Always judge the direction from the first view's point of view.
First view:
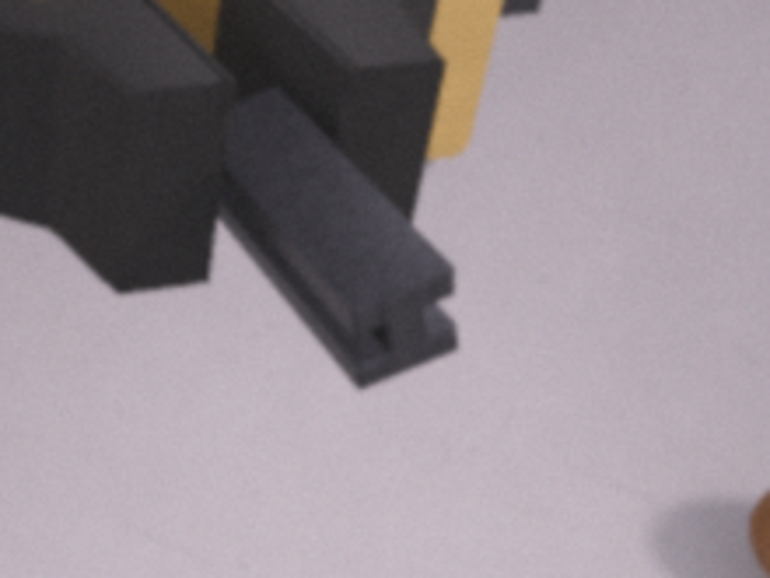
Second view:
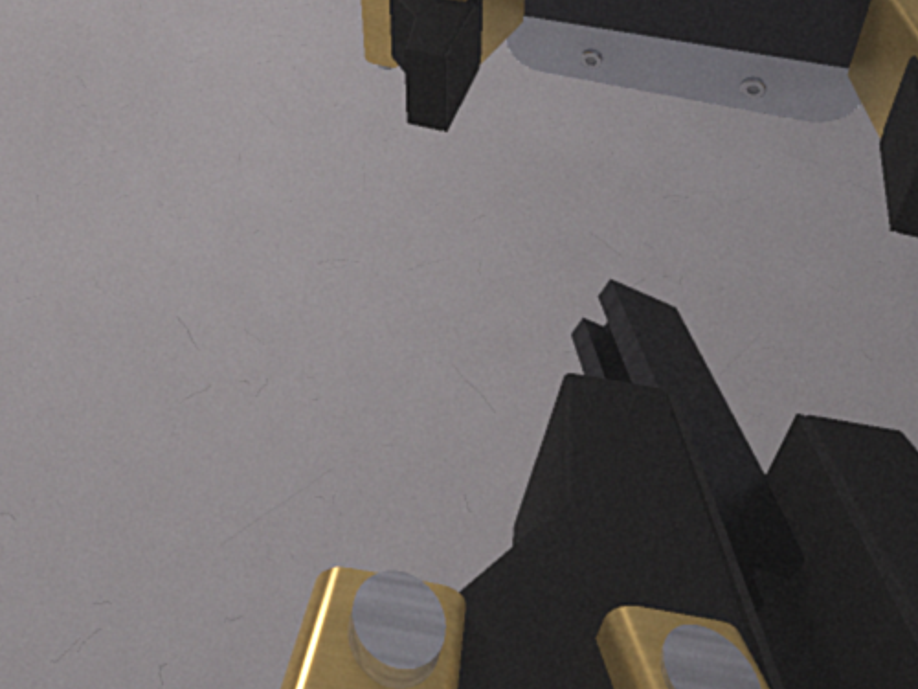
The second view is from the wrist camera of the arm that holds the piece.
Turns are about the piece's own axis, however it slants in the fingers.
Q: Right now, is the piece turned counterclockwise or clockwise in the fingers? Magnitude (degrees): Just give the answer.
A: counterclockwise, 17°
